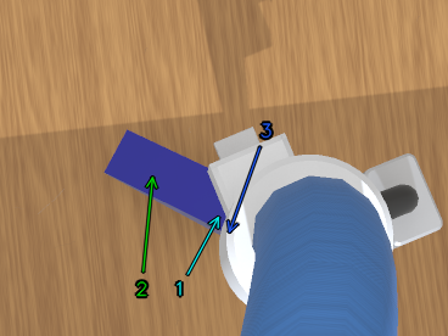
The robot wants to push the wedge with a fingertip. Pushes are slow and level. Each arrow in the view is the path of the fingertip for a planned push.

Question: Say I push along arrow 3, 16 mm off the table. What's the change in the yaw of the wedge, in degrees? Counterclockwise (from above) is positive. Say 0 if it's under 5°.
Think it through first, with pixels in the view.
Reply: The push goes from [260, 147] to [229, 231].
In the view, it goes mostly down.
The center of mass is at [191, 189].
The push's line passes right of the center of mass.
Pushing down, right of the center of mass, turns it clockwise.
Answer: -35
